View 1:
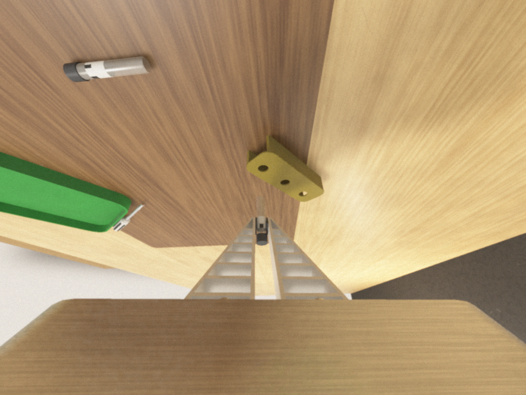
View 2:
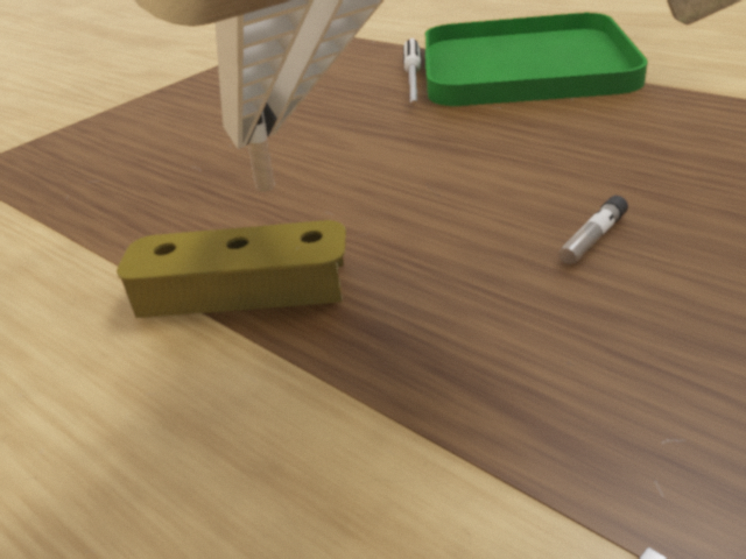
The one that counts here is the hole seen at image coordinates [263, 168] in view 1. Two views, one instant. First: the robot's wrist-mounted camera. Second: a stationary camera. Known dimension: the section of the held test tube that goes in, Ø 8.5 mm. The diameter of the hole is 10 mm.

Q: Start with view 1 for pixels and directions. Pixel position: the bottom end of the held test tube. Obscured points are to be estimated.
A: (260, 198)
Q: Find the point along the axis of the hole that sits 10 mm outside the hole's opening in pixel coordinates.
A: (263, 177)
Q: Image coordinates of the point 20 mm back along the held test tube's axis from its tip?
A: (261, 214)
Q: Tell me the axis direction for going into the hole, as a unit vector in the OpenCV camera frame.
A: [-0.01, -0.85, 0.52]
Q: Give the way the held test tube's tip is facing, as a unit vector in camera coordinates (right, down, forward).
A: [-0.04, -0.80, 0.60]
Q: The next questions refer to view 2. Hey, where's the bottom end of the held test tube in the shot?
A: (265, 187)
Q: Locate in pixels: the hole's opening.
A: (311, 236)
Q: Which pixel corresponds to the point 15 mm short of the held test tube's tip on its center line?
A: (260, 157)
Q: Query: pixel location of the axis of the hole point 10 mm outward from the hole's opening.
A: (307, 216)
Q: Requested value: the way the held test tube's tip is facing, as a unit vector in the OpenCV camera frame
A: [0.05, 0.76, 0.65]
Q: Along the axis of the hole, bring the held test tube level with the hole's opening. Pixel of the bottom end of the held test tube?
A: (270, 211)
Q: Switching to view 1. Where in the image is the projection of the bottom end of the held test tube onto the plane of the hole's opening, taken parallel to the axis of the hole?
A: (260, 188)
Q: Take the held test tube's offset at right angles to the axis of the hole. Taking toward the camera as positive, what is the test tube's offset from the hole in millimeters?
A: -32.3 mm
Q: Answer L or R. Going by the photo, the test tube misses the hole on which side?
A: L
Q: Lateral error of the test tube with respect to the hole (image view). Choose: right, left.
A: Left
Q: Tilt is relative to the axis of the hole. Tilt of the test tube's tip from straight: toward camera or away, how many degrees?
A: Away, 5°
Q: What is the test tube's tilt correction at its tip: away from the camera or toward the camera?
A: The tip needs 5° toward the camera.
